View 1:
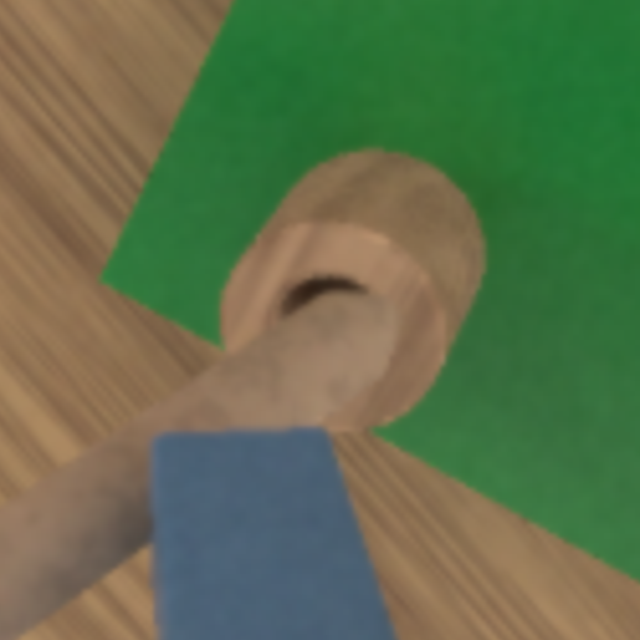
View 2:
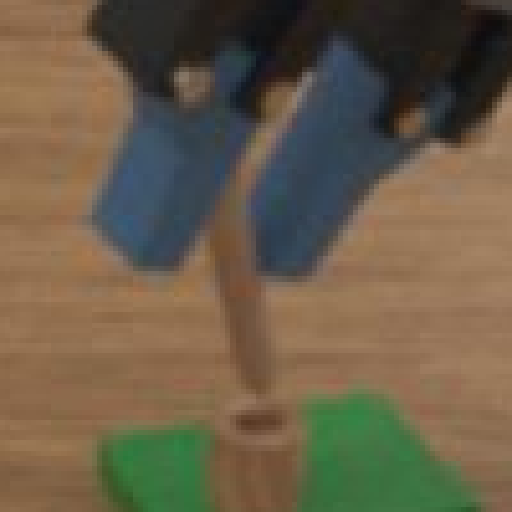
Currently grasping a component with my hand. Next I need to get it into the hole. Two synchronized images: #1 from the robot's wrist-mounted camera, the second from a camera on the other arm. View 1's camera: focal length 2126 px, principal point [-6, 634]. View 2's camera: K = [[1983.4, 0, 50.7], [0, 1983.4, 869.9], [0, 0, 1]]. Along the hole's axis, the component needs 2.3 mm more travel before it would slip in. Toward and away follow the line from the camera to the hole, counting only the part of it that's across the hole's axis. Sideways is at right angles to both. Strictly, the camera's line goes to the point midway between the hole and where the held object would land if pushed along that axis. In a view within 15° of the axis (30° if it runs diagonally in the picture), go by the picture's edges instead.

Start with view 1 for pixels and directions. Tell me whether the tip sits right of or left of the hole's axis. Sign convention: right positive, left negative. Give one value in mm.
2.3

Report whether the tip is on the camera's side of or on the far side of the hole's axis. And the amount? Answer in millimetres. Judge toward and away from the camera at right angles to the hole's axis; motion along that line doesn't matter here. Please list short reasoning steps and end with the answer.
View 1: tip at [382, 314], hole at [329, 332]
View 2: tip at [263, 390], hole at [257, 419]
Let g be the gap along the axis, d the offset away from view 1's camera, and s the offset to the right in view 1
s ≈ 2.3 mm
In view 1 it looks -2.5 mm out along the axis: 0.45 g + 0.89 d - 0.02 s = -2.5
In view 2 it looks 4.1 mm out along the axis: 0.88 g - 0.43 d + 0.19 s = 4.1
Solving: g = 2.3 mm, d = -3.9 mm
=> Camera's side, 3.9 mm

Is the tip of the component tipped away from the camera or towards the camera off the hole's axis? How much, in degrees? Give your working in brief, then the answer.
Tip at [382, 314]
30 mm back along its center line: [52, 542]
If it were straight, that would be at [249, 550]
The difference has a component of 114.0 px away from the camera
At about 16.32 px/mm, that's 114.0 / 16.32 = 7.0 mm
Its tail end leans asin(7.0 / 30) = 13° that way, so its tip points towards the camera
=> Towards, 13°

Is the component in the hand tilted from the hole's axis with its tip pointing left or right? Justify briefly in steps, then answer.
Tip at [382, 314]
30 mm back along its center line: [52, 542]
If it were straight, that would be at [249, 550]
The difference has a component of 178.7 px left
At about 19.74 px/mm, that's 178.7 / 19.74 = 9.1 mm
Its tail end leans asin(9.1 / 30) = 18° that way, so its tip points right
=> Right

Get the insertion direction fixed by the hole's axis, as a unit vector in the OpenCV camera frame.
[0.36, -0.51, 0.78]

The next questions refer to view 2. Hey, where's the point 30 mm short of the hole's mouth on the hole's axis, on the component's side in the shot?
[267, 218]

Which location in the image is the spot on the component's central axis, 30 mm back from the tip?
[228, 234]

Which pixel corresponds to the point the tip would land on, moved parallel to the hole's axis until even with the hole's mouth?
[262, 404]

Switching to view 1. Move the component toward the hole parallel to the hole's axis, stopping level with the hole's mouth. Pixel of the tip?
[390, 300]

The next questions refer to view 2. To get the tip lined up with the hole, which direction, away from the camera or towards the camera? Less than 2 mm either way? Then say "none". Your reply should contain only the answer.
Towards

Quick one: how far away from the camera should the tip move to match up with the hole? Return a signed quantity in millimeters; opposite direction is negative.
-4.4
